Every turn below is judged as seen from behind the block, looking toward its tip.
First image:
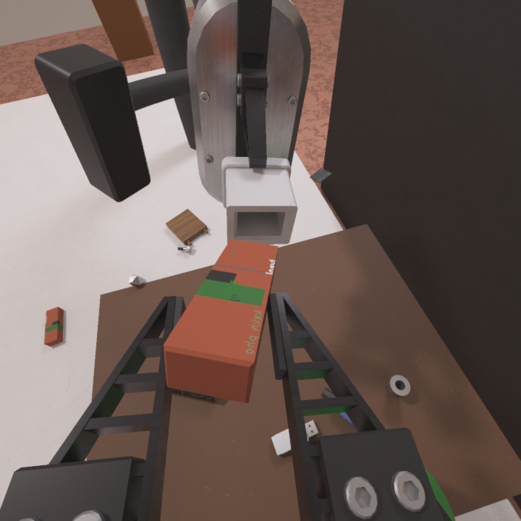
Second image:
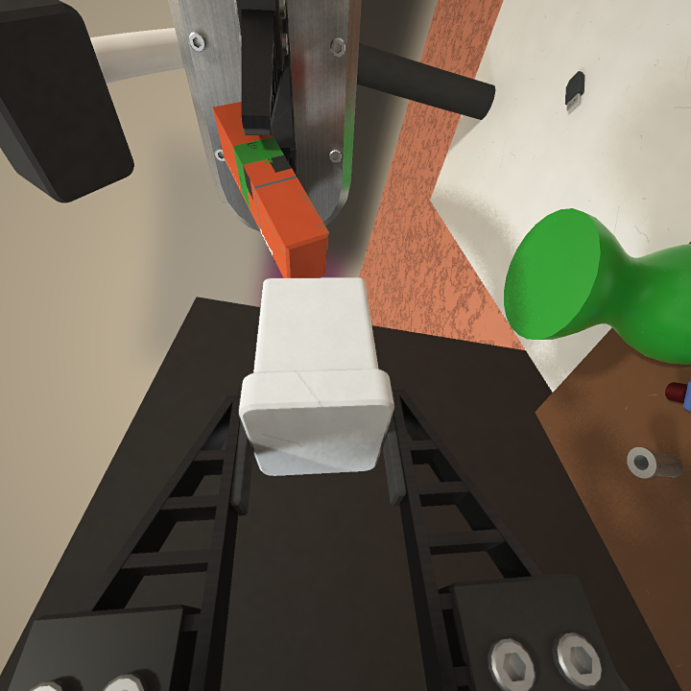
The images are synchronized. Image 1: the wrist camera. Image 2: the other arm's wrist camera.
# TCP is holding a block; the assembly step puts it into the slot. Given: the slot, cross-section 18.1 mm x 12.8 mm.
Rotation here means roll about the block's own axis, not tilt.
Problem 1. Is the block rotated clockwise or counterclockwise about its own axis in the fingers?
clockwise

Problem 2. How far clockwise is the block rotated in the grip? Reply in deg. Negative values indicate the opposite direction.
4
